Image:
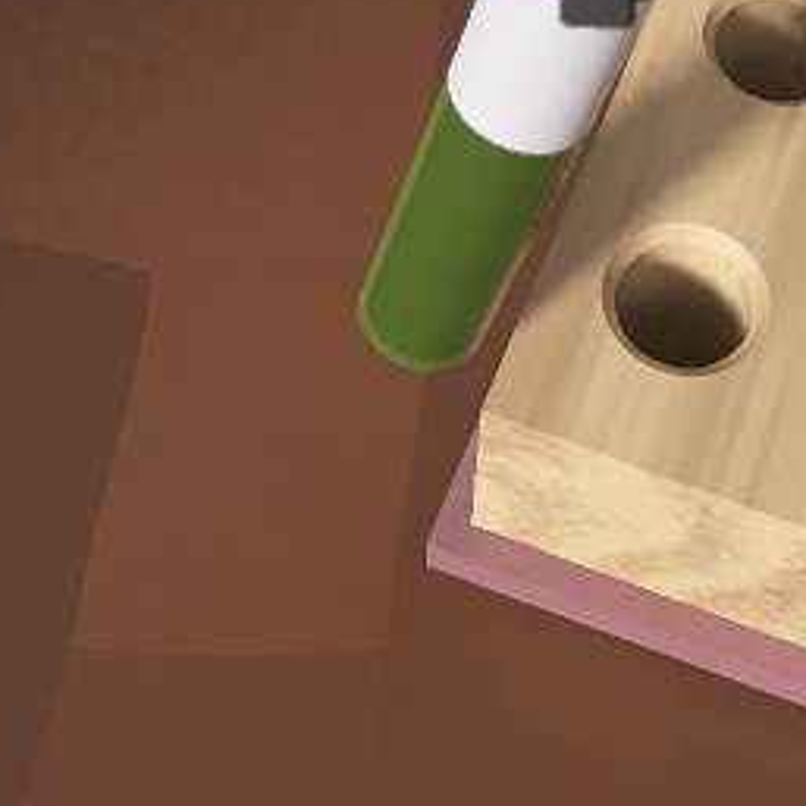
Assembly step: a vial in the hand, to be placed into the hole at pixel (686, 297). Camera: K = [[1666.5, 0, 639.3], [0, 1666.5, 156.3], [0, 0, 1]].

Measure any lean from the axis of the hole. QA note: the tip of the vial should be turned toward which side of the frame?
Right

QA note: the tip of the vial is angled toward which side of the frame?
Left

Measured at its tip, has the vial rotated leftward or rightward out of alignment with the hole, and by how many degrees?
Leftward, 12°

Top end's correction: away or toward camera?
toward

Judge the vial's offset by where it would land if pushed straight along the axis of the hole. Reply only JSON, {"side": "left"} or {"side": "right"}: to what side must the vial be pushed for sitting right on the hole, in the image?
{"side": "right"}

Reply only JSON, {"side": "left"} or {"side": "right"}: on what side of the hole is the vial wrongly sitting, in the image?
{"side": "left"}

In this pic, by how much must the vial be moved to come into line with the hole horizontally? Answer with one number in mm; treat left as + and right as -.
-34.1 mm

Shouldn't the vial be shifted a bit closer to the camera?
No

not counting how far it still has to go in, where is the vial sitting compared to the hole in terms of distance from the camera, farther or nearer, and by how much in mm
nearer, 10.9 mm

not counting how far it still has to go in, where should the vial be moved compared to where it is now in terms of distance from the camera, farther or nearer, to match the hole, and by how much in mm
farther, 10.9 mm
